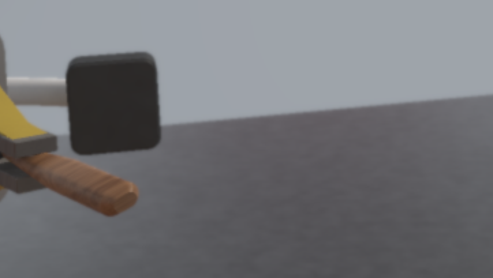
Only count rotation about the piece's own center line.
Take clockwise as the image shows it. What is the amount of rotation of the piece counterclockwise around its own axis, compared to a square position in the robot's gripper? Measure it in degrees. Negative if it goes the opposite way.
+18
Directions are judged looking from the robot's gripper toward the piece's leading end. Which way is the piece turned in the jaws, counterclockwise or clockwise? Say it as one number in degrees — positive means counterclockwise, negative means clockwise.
-18
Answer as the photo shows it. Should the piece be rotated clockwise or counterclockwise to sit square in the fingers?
clockwise
